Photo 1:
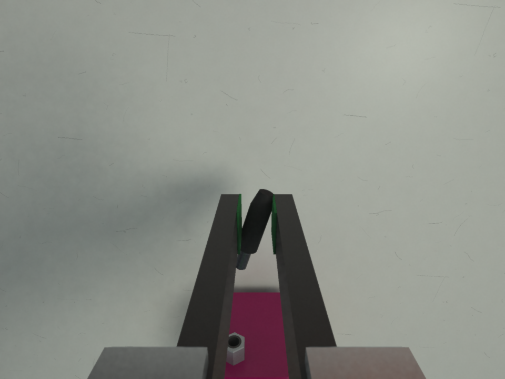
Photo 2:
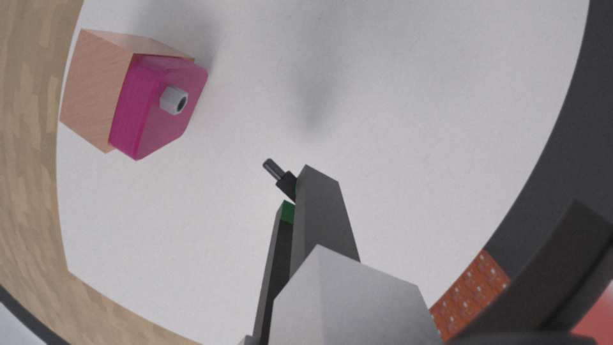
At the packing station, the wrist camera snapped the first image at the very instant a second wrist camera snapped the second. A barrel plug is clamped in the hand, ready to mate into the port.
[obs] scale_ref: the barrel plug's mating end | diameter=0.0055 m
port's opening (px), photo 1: (233, 341)
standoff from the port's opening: 48 mm
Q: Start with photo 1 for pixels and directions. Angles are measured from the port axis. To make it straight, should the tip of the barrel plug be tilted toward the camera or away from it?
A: The tip should be tilted 2° toward the camera.
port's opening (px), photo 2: (181, 104)
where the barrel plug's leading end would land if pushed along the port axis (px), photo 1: (241, 346)
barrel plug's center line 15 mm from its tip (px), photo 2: (288, 183)
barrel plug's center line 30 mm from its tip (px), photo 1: (260, 209)
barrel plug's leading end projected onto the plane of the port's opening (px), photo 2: (175, 113)
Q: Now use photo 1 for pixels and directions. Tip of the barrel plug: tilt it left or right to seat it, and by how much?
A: Right by 17°
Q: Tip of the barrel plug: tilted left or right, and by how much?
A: Left by 17°
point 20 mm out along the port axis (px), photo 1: (232, 311)
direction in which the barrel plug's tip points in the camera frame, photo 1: [-0.30, 0.89, 0.34]
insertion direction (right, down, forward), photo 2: [-0.87, -0.46, -0.18]
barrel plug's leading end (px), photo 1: (239, 267)
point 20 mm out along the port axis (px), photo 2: (217, 123)
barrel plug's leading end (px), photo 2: (265, 161)
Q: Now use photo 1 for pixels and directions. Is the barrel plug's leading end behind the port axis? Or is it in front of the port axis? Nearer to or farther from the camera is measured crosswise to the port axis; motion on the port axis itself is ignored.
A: in front
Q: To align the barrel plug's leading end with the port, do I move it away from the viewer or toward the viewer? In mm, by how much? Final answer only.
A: away, 3 mm
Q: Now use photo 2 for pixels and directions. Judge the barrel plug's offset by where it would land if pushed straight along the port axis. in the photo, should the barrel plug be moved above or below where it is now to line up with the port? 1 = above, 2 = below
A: 1
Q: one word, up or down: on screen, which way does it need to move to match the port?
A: up
